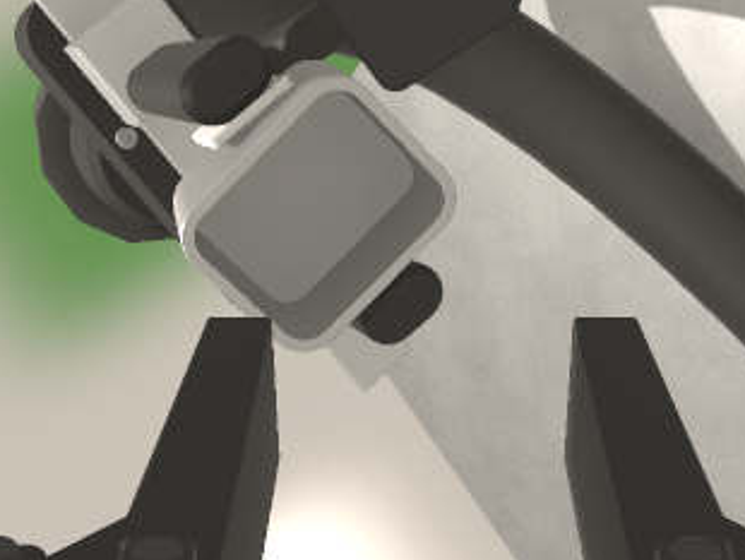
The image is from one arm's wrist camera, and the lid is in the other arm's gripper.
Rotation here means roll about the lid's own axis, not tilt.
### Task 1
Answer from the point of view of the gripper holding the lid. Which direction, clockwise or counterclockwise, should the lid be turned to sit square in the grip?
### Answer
Counterclockwise
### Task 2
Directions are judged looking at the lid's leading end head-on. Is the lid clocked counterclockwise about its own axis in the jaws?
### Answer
Yes
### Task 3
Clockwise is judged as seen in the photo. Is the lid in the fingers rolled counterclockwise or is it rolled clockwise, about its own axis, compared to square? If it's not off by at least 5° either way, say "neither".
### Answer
Counterclockwise
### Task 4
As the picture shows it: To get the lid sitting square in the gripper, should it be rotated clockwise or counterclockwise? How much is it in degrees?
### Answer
7° clockwise
